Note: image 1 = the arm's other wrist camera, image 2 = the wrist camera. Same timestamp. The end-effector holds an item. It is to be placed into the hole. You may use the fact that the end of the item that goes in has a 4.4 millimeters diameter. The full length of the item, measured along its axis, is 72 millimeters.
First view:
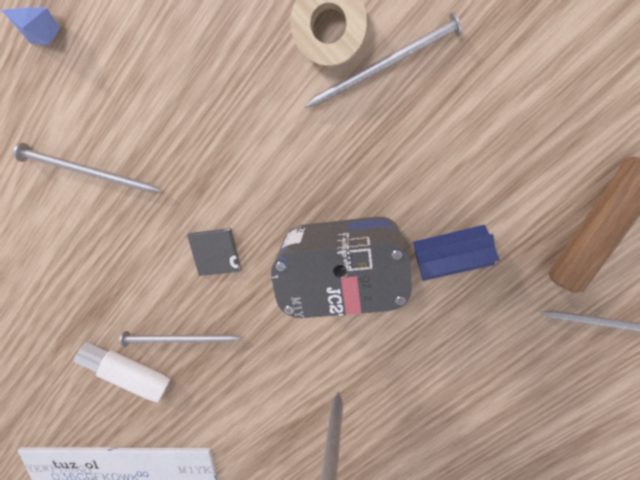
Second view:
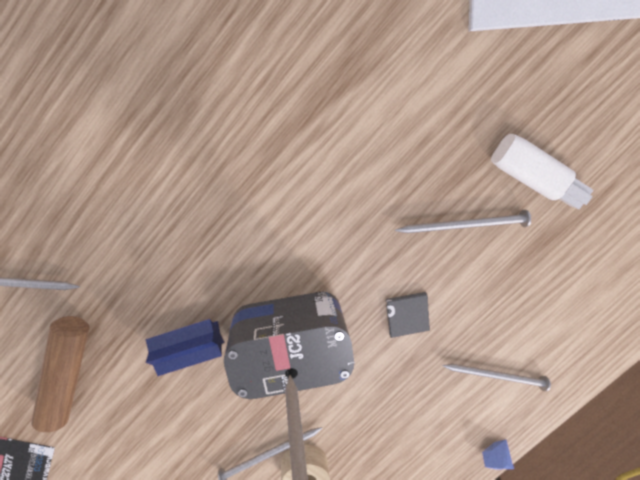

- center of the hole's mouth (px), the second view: (291,373)

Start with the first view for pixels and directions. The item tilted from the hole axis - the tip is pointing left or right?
right

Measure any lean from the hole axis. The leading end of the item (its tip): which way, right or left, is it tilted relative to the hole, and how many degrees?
Right, 3°

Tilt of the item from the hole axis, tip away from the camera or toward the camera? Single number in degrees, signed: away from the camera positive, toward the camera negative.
6

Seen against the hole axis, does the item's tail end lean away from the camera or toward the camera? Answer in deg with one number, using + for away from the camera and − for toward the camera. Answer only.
-6
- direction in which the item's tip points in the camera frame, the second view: [-0.14, -0.43, 0.89]
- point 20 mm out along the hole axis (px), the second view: (292,403)
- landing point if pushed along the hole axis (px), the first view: (341,329)
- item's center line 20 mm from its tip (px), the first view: (334,431)
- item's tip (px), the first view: (338,392)

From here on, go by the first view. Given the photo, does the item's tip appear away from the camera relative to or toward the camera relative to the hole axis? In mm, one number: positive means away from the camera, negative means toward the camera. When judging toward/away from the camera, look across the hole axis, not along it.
30
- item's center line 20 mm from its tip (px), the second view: (294,422)
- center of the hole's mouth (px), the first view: (340,271)
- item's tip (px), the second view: (289,376)
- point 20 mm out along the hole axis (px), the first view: (338,294)
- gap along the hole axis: 40 mm
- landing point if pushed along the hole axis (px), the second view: (287,319)

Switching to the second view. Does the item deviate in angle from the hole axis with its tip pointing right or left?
left

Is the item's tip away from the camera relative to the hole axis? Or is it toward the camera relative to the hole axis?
toward

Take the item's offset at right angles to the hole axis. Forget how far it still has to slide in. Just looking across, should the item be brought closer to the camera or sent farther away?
farther away

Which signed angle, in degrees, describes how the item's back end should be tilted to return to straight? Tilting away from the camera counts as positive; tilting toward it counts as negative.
-6°
